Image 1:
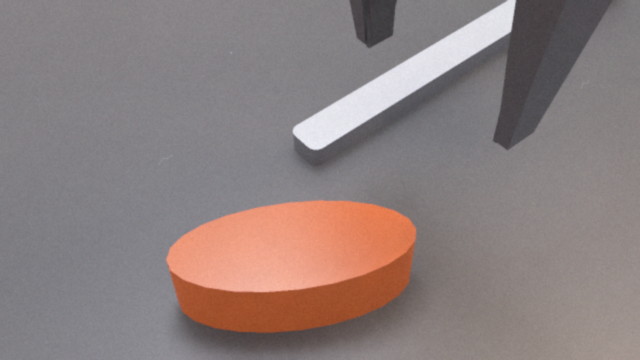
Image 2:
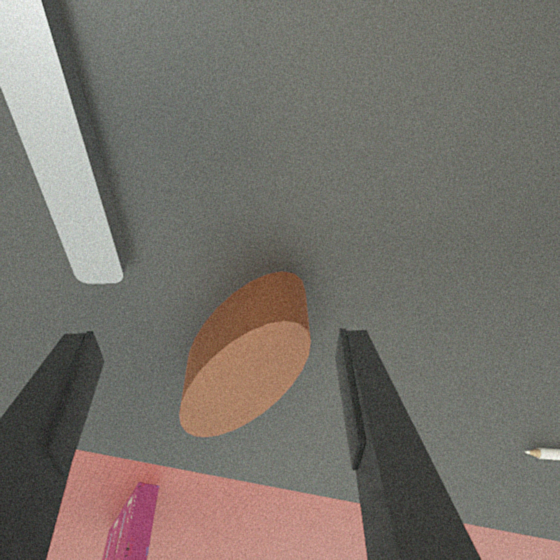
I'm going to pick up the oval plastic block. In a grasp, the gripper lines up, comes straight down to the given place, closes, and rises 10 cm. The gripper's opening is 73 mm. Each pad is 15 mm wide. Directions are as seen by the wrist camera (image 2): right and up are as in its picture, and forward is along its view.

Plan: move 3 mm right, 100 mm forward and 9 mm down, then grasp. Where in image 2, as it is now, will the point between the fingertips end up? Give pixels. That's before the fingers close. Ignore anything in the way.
(250, 335)

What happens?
It's held firmly, and lifts cleanly.

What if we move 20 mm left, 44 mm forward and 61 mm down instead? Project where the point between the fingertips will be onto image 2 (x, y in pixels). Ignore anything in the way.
(185, 479)

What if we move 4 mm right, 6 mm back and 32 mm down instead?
(230, 455)
